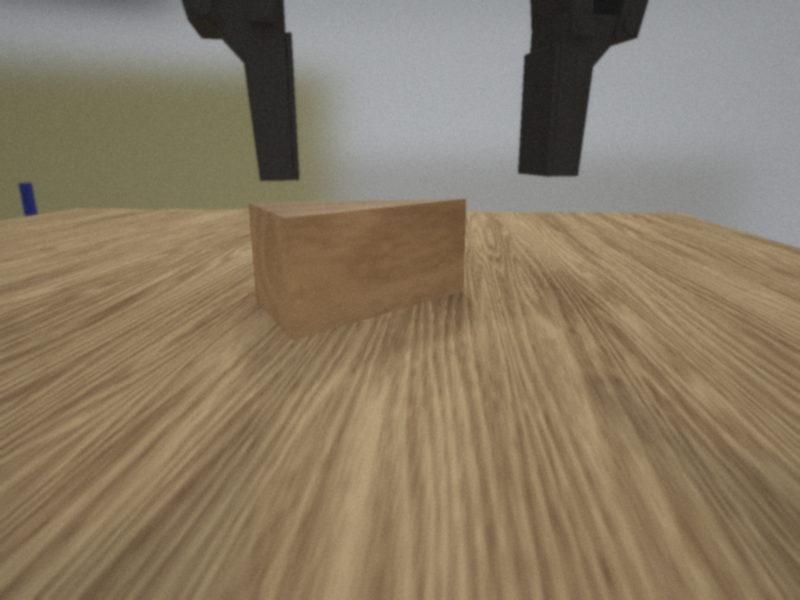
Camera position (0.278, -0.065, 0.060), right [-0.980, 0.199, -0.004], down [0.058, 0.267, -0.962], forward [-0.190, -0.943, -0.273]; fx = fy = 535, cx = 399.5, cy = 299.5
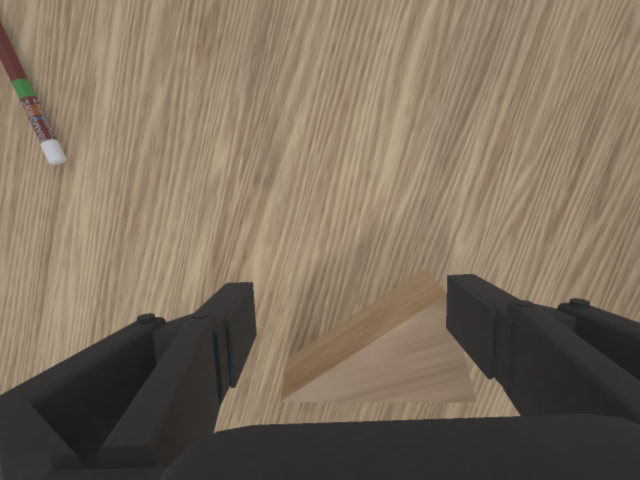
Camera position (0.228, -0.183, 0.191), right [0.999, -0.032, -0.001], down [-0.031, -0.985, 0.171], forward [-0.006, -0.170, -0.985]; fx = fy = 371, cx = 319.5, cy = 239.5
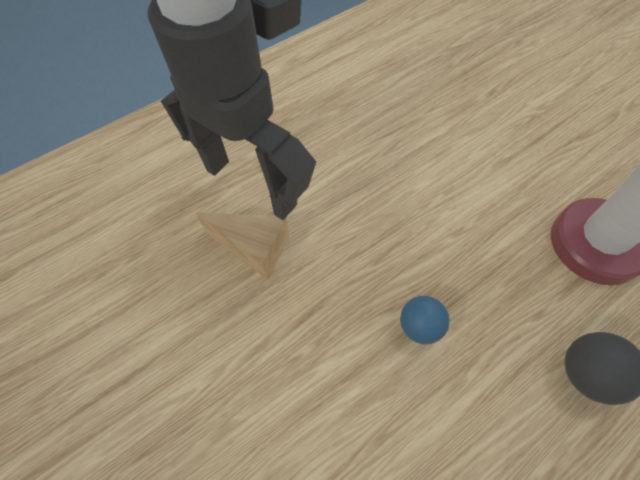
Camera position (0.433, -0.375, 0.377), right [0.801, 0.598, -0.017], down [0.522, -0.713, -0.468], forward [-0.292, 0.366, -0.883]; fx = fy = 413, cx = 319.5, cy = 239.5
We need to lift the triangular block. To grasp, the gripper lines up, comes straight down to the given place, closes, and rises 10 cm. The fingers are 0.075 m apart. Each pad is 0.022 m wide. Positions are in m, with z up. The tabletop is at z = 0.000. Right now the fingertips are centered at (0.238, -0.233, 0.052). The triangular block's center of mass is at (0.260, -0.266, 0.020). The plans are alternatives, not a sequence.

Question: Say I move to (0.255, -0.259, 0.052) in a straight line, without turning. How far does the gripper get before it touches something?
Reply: All the way

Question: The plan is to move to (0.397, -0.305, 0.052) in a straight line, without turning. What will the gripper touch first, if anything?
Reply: Nothing

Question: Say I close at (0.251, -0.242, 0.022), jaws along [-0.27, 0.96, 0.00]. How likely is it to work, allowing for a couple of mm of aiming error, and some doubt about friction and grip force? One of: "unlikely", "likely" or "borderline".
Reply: unlikely

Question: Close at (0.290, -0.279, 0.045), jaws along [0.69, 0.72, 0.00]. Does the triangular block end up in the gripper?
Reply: No.

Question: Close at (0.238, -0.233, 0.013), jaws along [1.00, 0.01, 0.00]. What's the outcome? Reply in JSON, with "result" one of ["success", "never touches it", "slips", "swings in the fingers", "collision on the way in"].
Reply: {"result": "collision on the way in"}

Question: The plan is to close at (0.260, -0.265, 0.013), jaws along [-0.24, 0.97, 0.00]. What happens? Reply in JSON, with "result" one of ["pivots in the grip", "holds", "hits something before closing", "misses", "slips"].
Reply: {"result": "holds"}

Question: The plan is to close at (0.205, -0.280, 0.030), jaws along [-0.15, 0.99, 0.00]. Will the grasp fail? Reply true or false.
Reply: false

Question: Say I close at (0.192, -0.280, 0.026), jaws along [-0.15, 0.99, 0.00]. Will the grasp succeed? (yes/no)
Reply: no

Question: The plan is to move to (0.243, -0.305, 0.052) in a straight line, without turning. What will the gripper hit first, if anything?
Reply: Nothing
